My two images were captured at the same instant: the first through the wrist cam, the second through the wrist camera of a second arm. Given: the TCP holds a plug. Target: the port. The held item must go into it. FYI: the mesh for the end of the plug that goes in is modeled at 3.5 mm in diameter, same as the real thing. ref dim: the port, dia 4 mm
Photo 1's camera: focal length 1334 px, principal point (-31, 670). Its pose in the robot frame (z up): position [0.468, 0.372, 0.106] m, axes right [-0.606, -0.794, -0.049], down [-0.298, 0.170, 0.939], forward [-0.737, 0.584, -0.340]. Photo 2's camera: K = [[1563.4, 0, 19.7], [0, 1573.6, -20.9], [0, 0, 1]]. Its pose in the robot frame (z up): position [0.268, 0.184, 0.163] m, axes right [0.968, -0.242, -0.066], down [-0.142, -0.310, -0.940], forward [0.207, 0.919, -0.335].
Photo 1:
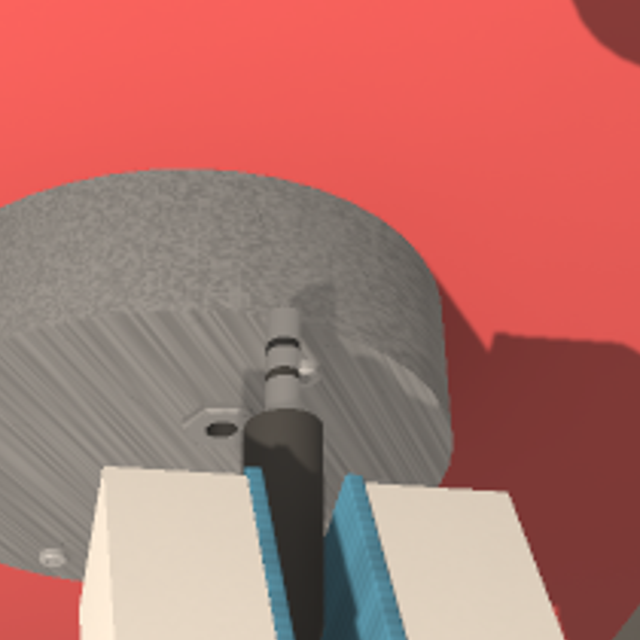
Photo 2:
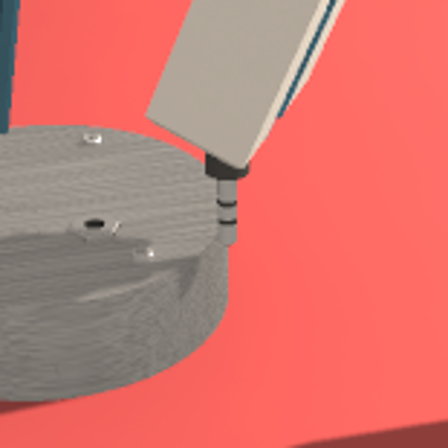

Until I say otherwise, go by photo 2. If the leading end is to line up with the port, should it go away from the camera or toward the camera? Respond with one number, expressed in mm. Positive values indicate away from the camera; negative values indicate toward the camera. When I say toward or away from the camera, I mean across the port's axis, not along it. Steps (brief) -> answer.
Photo 2: leading end at (227, 242), port at (94, 224)
Photo 1: leading end at (283, 312), port at (221, 429)
Let g be the gap along the axis, d the offset away from photo 2's camera, and s the offset to the right in photo 2
s ≈ 24.4 mm
In photo 2 it looks -4.4 mm out along the axis: 0.88 g + 0.48 d - 0.02 s = -4.4
In photo 1 it looks 6.6 mm across the axis (right is positive): -0.99 d - 0.16 s = 6.6
Solving: g = 1.3 mm, d = -10.6 mm
Answer: 10.6
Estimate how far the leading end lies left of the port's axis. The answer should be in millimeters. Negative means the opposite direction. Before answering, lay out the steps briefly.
Leading end at (227, 242), port at (94, 224)
Gap along the axis ≈ 1.3 mm
Pushed straight in, it lands at (227, 248)
Its miss has a component of 132.1 px right
Scale that way ≈ 5.42 px/mm
Offset = 132.1 / 5.42 = 24.4 mm
Answer: -24.4
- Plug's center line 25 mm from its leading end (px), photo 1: (282, 527)
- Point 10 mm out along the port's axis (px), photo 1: (222, 502)
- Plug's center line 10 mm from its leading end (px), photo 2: (227, 191)
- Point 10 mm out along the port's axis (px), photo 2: (91, 176)
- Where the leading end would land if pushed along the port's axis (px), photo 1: (283, 301)
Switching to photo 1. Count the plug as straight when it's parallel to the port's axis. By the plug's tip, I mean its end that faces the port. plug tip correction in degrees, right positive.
-2
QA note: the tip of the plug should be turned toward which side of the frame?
Left
